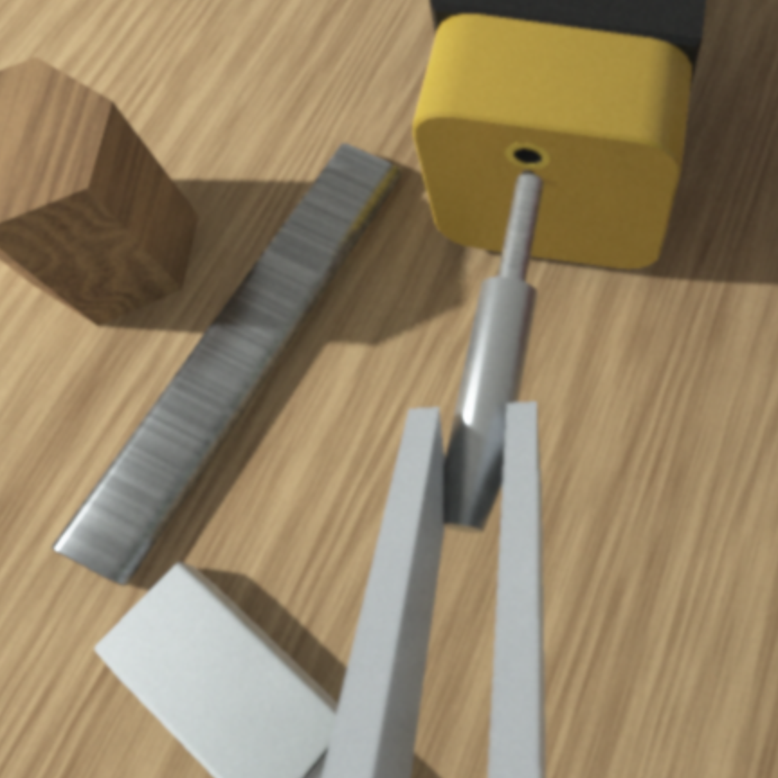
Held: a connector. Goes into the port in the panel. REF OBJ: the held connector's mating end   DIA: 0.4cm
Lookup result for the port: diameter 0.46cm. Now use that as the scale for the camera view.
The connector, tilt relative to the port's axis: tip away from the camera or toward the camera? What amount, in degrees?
0°
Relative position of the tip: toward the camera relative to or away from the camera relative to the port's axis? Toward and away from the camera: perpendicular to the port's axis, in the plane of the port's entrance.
Toward
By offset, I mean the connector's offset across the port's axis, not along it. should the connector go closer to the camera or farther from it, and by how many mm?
farther from the camera, 7 mm
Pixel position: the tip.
(531, 178)
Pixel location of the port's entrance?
(527, 156)
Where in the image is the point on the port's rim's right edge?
(542, 159)
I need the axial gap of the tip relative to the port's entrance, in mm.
8 mm
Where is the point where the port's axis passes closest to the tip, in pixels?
(519, 199)
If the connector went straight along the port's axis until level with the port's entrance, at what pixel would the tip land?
(539, 133)
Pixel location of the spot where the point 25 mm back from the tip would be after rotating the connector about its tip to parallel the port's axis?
(501, 336)
